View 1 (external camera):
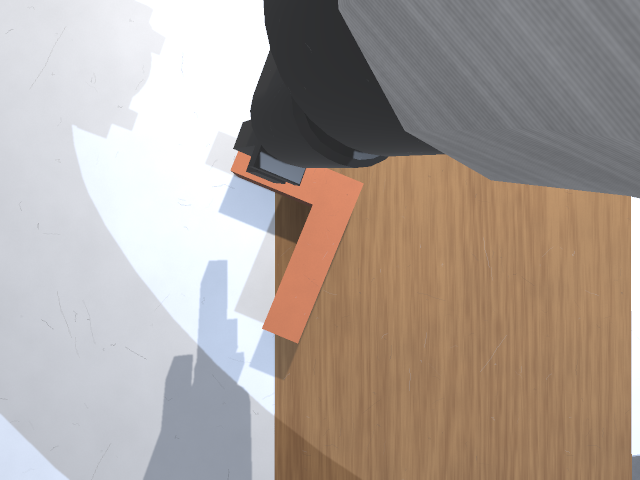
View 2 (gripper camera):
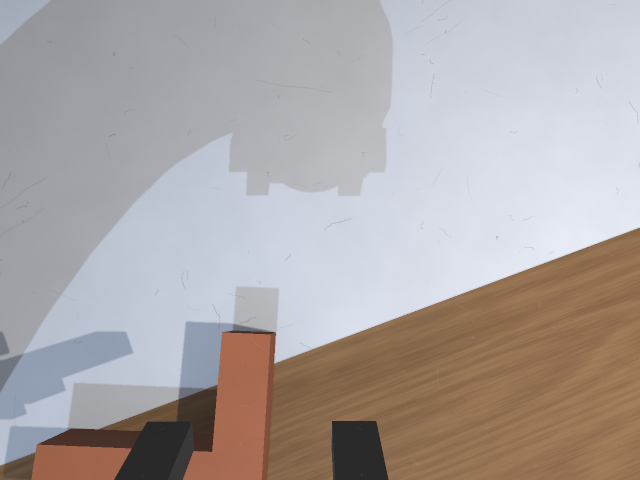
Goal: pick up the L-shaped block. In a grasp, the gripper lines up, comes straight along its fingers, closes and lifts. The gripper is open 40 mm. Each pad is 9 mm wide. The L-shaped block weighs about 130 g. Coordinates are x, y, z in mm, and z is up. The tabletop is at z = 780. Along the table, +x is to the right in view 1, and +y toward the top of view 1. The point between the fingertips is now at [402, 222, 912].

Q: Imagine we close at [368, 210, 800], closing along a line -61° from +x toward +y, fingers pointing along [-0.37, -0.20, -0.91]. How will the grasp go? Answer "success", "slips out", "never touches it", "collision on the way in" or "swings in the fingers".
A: collision on the way in
